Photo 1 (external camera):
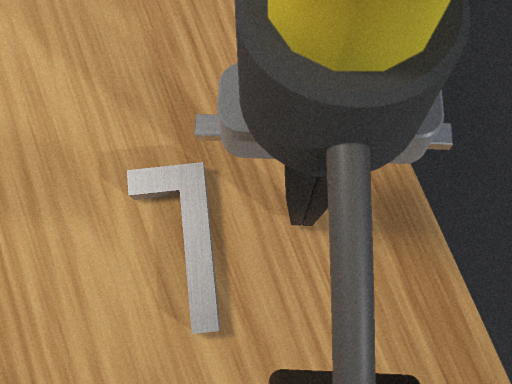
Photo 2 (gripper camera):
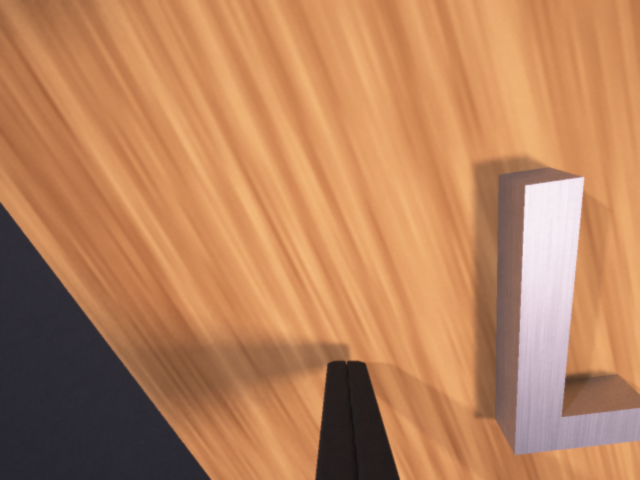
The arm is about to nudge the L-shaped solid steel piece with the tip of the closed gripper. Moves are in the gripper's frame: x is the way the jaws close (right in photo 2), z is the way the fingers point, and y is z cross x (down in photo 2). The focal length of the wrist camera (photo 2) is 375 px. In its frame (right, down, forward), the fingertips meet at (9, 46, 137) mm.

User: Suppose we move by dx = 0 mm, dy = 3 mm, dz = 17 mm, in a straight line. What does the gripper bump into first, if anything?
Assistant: The table

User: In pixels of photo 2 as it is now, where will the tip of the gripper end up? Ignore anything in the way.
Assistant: (343, 338)

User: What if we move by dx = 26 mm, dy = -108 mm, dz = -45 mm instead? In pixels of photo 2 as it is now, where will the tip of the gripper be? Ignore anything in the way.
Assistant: (635, 30)

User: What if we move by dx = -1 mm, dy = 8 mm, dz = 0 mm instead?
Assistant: (343, 380)
